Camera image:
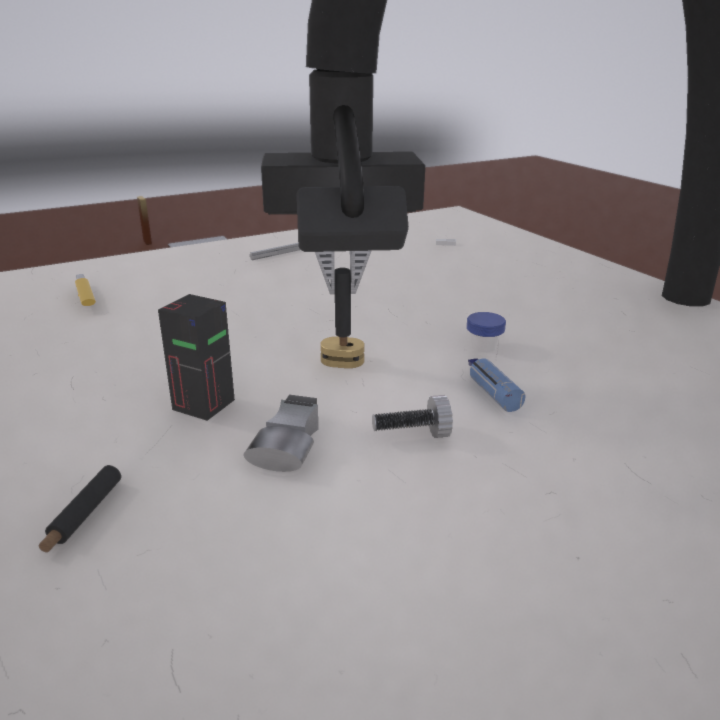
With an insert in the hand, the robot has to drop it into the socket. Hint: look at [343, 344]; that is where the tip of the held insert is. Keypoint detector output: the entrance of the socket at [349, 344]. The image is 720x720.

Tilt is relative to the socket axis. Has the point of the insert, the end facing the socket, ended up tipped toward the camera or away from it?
Away from it
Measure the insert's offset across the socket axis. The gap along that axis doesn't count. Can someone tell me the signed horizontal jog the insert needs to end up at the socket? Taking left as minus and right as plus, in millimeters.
+4.8 mm
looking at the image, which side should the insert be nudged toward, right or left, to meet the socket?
right
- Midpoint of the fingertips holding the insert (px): [342, 292]
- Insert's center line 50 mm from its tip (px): [342, 289]
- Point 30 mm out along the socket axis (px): [349, 311]
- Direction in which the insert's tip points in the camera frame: [0.00, 0.85, 0.52]
